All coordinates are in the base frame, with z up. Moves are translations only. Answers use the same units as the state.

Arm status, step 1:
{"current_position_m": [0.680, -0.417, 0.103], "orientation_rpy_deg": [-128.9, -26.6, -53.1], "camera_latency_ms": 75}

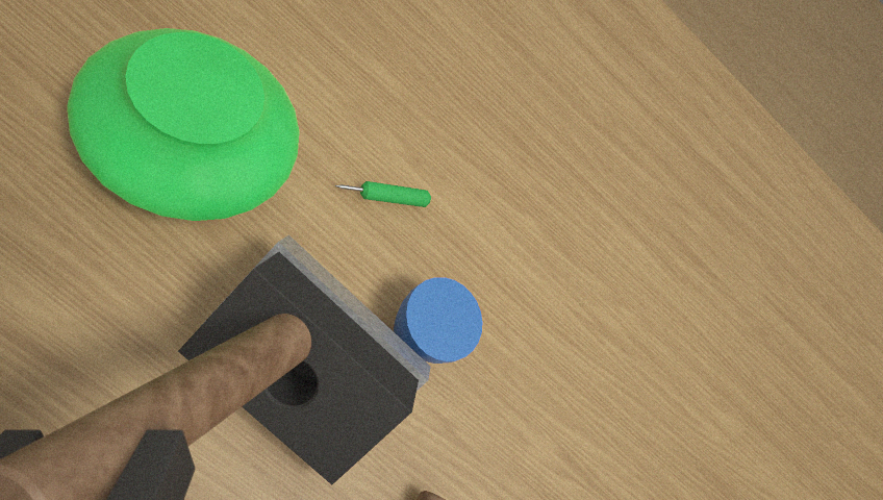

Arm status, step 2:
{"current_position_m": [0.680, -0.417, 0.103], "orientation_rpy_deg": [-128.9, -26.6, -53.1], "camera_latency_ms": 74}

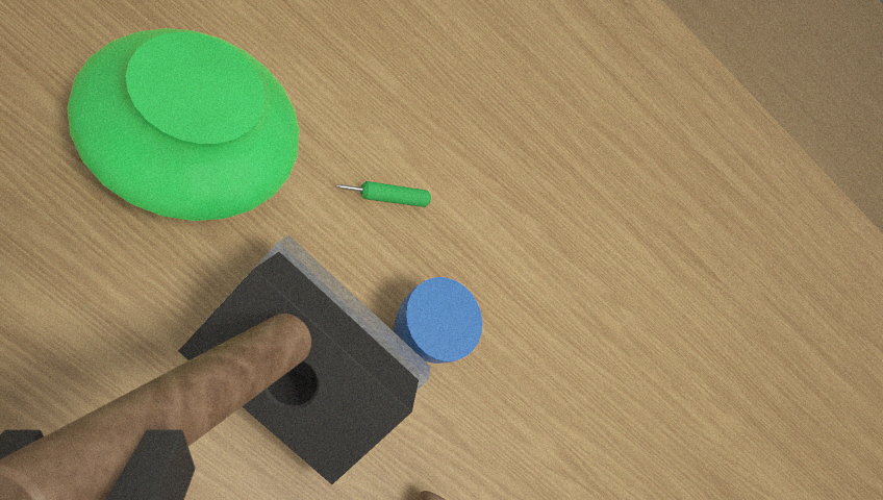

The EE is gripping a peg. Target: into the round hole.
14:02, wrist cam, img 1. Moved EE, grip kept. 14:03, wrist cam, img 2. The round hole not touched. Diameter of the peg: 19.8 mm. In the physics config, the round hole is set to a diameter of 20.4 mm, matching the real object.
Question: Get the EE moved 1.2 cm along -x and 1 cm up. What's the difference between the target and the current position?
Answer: [-0.012, 0.000, 0.010]
